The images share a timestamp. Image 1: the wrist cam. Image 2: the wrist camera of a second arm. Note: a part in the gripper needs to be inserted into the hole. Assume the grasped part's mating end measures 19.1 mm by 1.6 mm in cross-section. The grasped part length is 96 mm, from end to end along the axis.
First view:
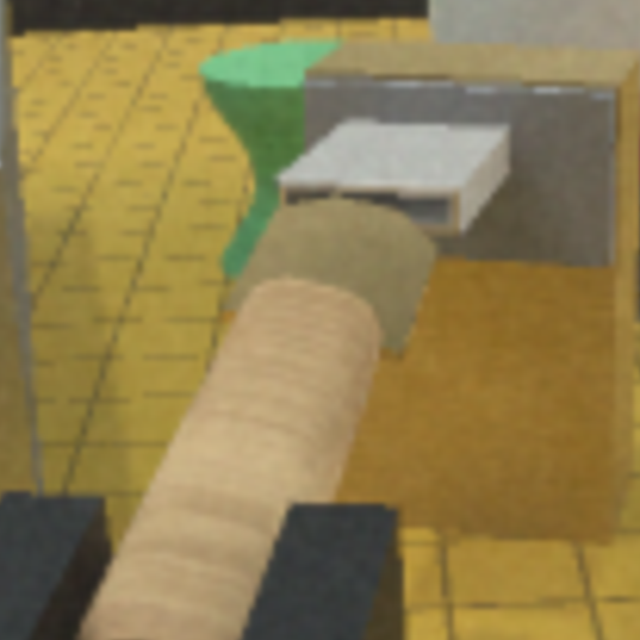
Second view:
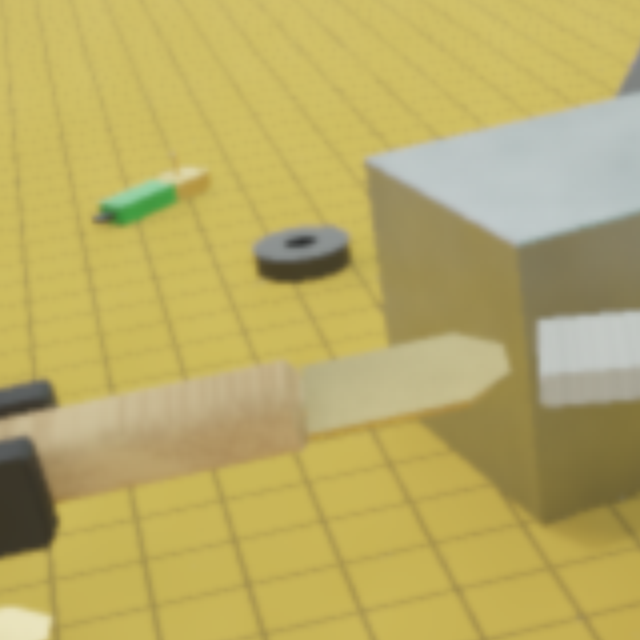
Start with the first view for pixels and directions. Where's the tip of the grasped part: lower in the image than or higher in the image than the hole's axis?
higher
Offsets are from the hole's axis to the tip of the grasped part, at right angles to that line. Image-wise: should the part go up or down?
Down
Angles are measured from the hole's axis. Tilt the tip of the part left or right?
Right
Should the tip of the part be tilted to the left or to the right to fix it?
The tip should be tilted to the right.
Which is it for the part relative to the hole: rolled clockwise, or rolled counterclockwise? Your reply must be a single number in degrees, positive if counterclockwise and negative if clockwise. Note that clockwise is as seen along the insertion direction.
-14
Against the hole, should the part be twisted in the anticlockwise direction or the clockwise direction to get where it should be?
anticlockwise
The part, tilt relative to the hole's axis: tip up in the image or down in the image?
up
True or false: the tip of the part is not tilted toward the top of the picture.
False
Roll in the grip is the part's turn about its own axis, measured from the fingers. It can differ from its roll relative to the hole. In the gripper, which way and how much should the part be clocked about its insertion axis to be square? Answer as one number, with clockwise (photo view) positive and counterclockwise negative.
-14°
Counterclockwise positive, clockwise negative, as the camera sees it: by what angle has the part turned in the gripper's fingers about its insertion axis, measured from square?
-14°
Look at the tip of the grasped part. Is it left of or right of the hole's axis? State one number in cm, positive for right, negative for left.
0.2
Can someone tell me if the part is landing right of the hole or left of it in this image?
It's landing right of it.
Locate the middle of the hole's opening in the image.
x=367, y=206
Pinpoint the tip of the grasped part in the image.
x=367, y=206
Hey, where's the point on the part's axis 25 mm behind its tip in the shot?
x=329, y=293
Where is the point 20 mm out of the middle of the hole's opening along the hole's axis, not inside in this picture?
x=318, y=256
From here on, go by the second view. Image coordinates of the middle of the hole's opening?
x=539, y=362
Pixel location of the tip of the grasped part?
x=506, y=359
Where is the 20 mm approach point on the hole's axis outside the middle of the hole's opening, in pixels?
x=425, y=371
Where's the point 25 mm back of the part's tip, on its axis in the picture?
x=364, y=390
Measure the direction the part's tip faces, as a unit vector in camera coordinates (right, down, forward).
[0.98, -0.21, 0.00]
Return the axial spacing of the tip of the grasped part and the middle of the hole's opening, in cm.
0.6
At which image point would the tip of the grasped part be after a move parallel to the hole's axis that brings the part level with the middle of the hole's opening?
x=539, y=356
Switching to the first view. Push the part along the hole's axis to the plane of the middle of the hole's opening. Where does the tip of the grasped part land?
x=380, y=193
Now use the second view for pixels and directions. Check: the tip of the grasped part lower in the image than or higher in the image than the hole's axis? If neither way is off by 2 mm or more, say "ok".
ok
